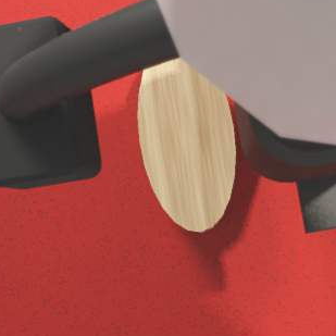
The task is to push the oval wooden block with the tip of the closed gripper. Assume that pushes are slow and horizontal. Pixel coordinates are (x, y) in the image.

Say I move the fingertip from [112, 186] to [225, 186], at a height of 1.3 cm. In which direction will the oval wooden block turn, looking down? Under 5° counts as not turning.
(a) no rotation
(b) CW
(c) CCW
c
